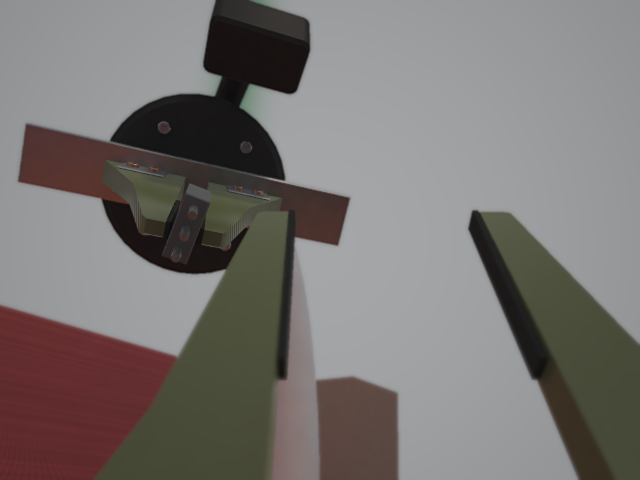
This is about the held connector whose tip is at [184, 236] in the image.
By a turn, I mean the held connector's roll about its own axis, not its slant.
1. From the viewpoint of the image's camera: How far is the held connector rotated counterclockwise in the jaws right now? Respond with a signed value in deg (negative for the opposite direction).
-10
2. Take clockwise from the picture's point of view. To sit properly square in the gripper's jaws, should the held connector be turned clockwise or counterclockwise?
counterclockwise
